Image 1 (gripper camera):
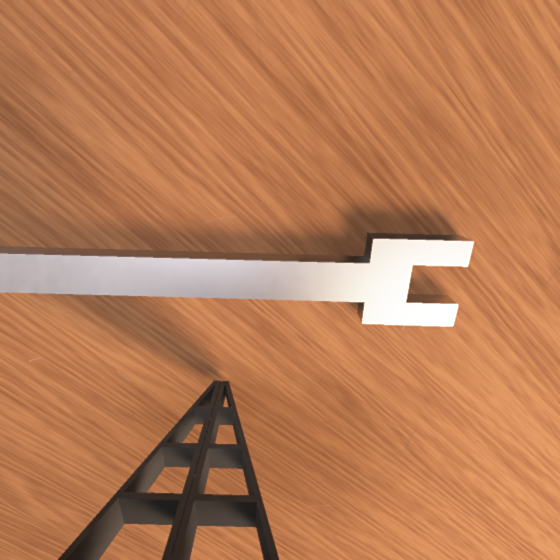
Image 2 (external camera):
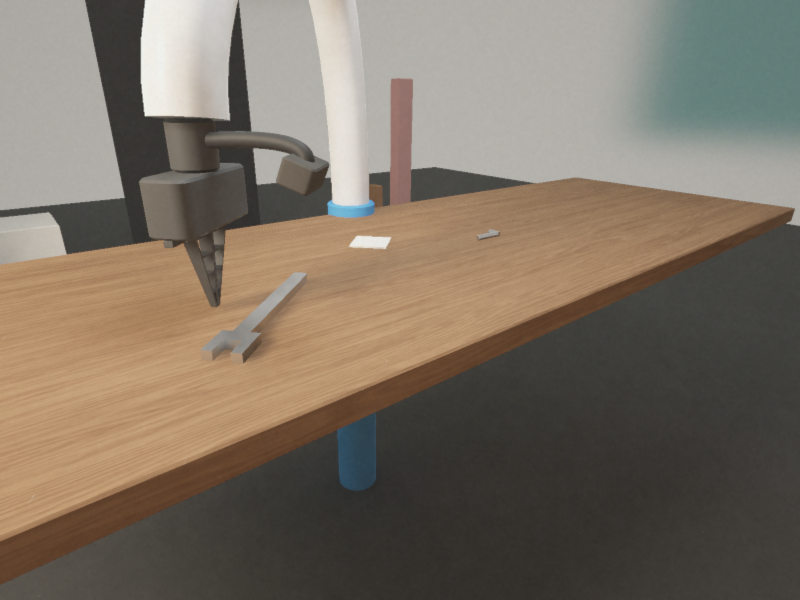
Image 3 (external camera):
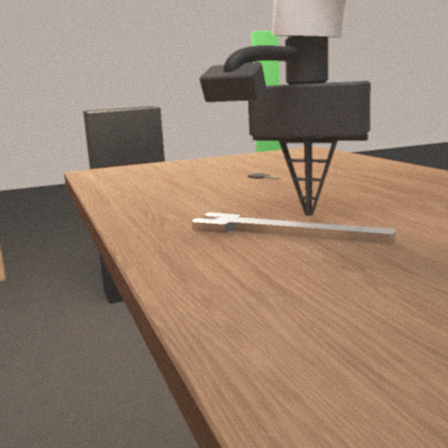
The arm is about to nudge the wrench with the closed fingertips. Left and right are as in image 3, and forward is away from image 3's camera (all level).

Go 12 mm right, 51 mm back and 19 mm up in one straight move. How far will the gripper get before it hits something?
All the way
